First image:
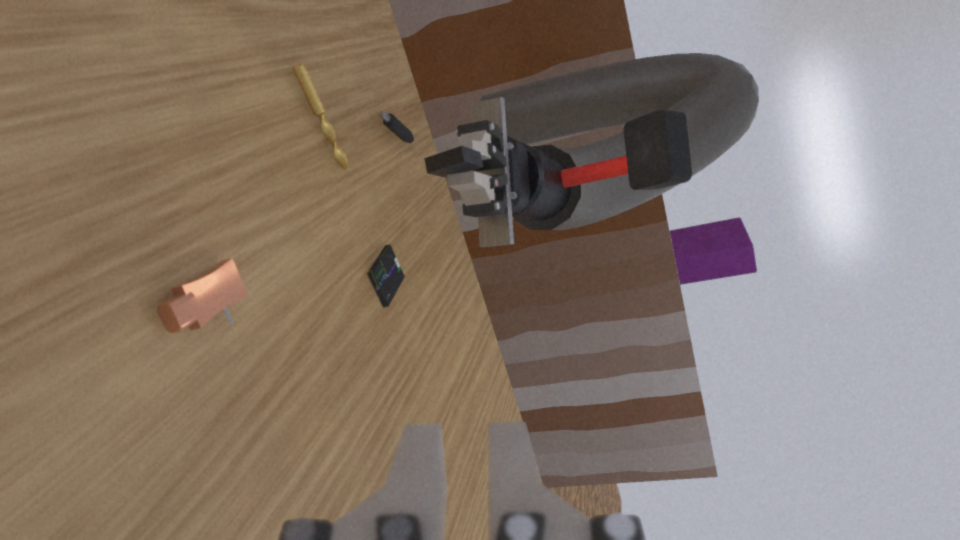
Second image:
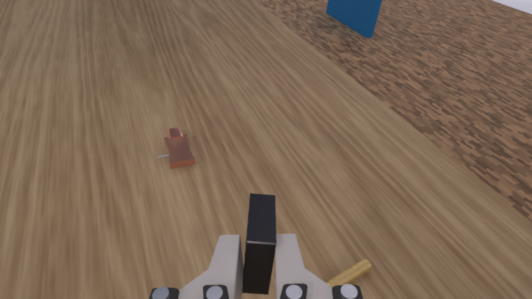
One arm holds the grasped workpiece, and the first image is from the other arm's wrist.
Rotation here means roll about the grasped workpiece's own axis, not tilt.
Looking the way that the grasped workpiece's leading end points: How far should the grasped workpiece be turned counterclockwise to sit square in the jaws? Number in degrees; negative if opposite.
+7
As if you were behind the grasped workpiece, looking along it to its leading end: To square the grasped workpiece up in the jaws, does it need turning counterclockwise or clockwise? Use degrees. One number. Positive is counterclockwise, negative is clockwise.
+7
